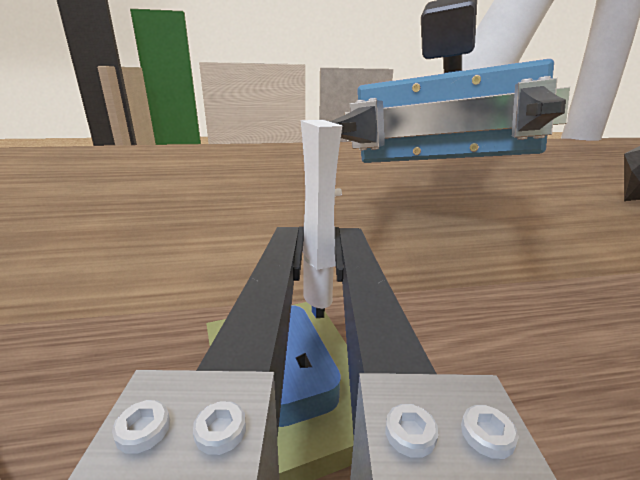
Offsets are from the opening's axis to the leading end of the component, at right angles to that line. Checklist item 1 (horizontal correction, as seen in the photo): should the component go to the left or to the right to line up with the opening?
Left

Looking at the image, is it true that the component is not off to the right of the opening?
No

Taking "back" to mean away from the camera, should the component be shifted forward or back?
forward

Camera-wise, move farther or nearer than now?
Nearer
